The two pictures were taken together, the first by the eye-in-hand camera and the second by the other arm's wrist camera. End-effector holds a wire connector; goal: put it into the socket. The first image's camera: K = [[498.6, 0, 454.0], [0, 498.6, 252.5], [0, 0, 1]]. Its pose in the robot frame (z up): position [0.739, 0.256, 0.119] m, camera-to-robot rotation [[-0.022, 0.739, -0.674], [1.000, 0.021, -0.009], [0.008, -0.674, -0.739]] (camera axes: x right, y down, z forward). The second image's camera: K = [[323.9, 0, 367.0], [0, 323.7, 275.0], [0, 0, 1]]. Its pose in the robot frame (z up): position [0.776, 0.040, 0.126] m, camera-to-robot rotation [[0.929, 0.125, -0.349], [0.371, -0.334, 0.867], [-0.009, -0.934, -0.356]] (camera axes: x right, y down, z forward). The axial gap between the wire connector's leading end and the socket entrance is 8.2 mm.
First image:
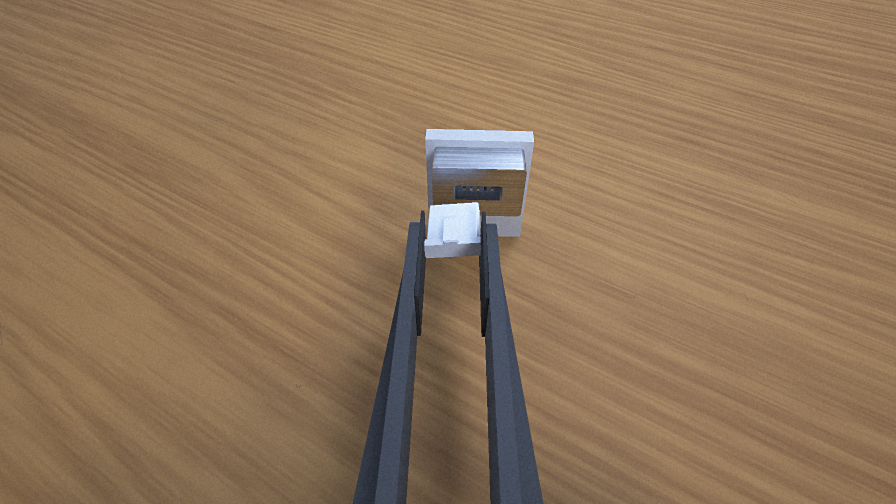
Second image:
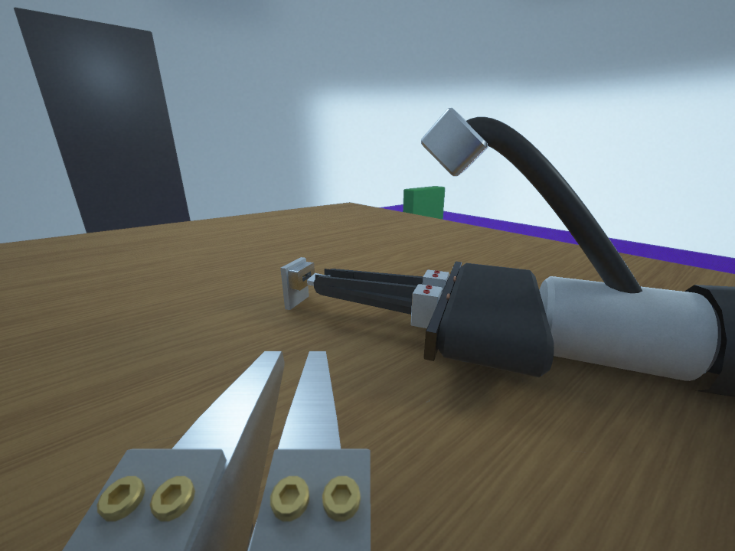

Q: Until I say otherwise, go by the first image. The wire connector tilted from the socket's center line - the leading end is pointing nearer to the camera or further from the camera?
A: nearer
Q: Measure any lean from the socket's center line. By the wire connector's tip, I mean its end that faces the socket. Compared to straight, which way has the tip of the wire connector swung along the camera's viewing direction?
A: Toward the camera
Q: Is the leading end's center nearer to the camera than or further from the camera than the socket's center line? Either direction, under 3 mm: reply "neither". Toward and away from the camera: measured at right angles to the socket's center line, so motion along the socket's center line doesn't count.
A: neither
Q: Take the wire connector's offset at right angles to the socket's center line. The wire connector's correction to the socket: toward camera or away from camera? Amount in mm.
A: Away from camera, 1.4 mm.
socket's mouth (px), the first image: (478, 193)
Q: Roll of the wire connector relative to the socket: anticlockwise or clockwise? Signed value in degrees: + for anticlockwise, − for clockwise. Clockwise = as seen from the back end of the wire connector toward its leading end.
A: 8
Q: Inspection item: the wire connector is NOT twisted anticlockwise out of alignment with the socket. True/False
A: False
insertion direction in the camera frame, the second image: [-0.93, -0.13, 0.36]
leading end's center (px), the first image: (454, 209)
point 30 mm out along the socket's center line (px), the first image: (478, 274)
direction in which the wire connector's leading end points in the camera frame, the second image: [-0.92, -0.19, 0.34]
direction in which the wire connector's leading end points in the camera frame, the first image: [0.04, -0.78, 0.62]
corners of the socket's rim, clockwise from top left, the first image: (454, 185), (503, 186), (501, 200), (453, 199)
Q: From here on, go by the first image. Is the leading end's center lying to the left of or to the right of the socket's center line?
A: left
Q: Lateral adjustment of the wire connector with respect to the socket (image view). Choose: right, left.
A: Right
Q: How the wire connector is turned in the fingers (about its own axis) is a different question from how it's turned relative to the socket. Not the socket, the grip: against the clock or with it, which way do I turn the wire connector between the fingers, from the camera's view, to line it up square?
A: with
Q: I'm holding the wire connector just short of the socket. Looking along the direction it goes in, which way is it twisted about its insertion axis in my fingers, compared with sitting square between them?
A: Counterclockwise
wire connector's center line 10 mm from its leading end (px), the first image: (453, 237)
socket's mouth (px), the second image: (306, 276)
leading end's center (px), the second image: (311, 278)
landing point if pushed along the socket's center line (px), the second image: (302, 277)
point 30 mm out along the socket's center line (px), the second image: (338, 281)
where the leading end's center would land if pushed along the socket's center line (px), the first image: (455, 189)
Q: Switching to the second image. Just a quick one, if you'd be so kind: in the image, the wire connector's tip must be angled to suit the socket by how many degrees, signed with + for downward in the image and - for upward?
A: +4°
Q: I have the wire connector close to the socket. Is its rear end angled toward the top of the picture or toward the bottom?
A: Bottom
